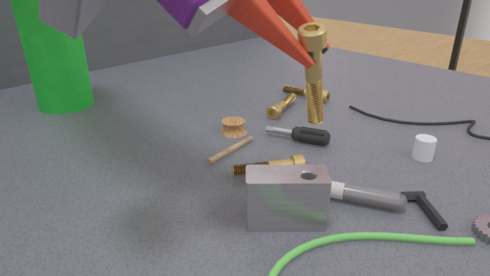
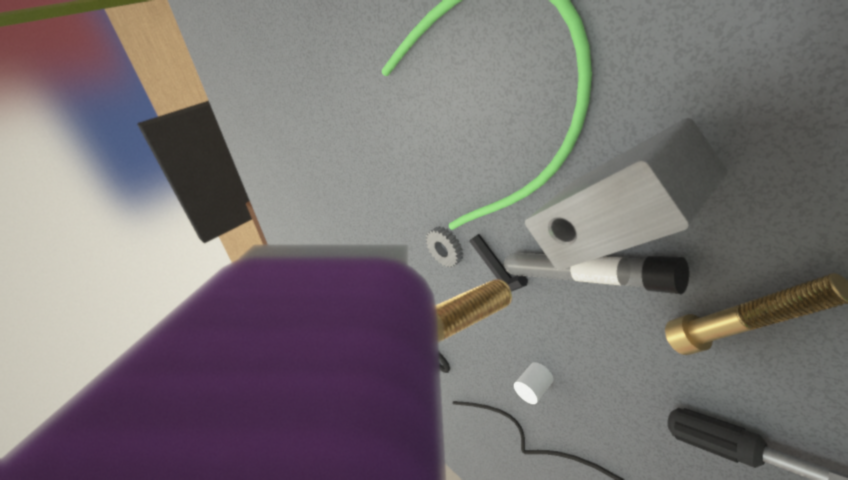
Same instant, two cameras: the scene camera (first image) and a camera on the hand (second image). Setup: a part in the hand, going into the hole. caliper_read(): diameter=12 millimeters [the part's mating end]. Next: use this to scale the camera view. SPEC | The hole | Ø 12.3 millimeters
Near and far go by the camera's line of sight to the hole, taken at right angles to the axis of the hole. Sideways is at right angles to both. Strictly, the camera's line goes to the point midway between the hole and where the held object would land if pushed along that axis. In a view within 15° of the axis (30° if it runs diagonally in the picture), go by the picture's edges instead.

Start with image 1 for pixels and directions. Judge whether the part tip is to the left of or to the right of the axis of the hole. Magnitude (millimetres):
Right, 2.3 mm
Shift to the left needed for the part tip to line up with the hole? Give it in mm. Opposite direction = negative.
+2.3
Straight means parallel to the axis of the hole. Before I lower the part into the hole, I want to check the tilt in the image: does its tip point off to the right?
Yes
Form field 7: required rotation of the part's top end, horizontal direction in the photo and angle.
Right, 5°
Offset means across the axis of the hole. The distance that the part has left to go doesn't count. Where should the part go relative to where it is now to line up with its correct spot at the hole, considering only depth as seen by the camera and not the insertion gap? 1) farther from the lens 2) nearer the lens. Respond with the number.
2
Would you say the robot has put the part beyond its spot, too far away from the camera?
Yes
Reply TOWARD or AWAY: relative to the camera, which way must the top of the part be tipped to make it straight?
AWAY
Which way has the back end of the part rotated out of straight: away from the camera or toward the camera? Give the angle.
Toward the camera, 16°
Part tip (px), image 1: (315, 120)
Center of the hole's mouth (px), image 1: (308, 175)
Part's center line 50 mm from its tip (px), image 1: (313, 61)
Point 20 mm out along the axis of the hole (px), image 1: (309, 152)
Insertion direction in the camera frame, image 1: [0.00, 0.90, 0.43]
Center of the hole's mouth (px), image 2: (562, 231)
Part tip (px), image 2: (500, 292)
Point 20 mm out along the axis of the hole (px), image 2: (537, 253)
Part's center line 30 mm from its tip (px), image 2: (447, 318)
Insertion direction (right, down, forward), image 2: [0.70, -0.49, 0.53]
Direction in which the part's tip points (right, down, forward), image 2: [0.75, -0.23, 0.62]
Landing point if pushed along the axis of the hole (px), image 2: (560, 237)
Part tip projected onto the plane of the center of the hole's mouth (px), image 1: (311, 173)
